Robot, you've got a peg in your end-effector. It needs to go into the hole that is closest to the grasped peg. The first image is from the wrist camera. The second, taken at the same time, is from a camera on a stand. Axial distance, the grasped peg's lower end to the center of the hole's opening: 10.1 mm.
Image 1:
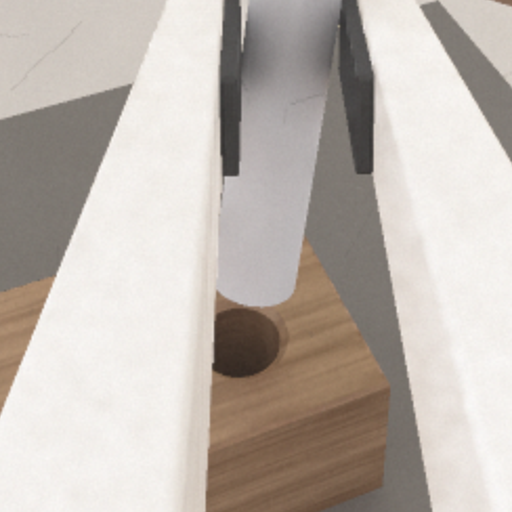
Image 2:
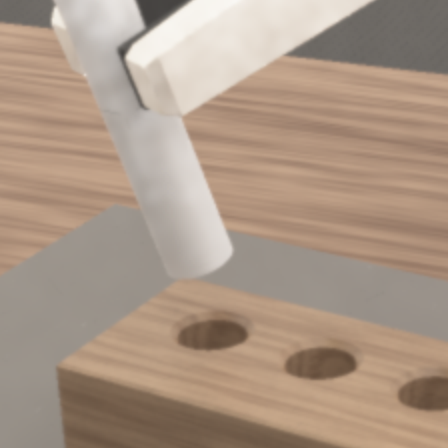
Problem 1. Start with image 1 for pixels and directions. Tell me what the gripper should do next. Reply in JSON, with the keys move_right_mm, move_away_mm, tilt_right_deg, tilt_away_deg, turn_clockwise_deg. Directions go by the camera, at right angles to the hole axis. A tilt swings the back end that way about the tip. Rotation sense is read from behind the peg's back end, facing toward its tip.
{"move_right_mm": -1.9, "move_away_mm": 0.0, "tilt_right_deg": -8, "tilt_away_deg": -14, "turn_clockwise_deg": 0}

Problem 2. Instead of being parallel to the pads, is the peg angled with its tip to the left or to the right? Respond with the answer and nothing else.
Left
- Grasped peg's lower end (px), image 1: [253, 280]
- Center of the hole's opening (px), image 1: [238, 337]
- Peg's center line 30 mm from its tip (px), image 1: [288, 43]
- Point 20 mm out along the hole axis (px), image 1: [234, 221]
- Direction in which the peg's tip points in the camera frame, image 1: [-0.13, 0.92, 0.38]
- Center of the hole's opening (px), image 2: [212, 330]
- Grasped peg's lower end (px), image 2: [199, 260]
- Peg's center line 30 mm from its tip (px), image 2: [120, 66]
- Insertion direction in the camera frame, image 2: [0.03, 0.87, 0.49]
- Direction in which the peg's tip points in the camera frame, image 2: [0.31, 0.81, 0.50]
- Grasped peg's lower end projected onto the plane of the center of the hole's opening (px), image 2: [204, 325]
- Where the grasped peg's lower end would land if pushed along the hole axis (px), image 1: [254, 336]
